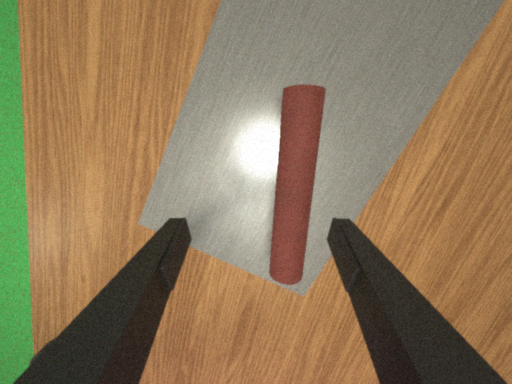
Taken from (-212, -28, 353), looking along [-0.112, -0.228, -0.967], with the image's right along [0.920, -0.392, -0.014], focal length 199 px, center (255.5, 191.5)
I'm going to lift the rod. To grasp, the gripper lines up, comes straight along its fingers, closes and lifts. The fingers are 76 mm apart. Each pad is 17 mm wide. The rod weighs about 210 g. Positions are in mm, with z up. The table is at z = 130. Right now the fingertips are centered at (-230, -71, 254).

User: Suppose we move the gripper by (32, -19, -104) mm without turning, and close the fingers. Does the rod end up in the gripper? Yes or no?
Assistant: Yes
